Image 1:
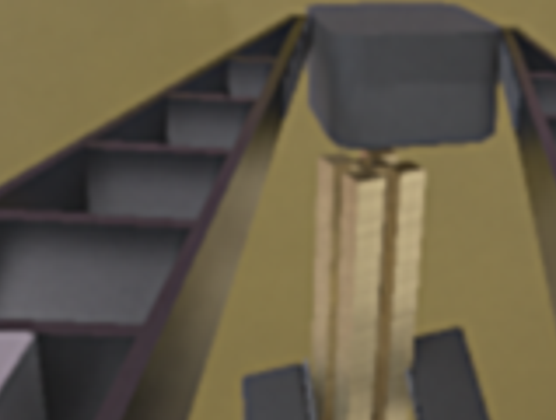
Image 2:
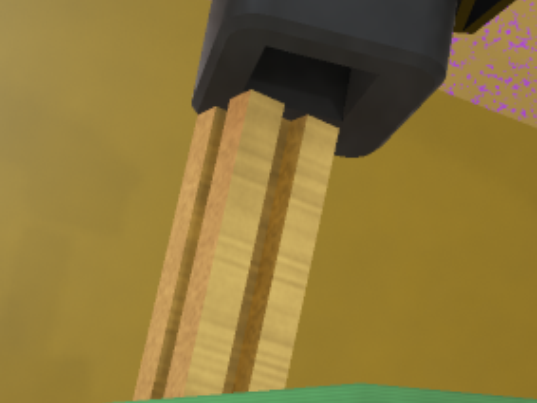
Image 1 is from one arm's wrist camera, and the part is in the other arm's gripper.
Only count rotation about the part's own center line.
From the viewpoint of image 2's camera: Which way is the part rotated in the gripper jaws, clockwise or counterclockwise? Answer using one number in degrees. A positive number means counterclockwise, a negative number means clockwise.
-26
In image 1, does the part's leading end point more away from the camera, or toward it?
toward
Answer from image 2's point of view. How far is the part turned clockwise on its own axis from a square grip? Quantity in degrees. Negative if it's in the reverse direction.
26
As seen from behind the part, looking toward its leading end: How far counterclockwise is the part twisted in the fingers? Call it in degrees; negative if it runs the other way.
-26
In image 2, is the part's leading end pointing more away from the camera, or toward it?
away
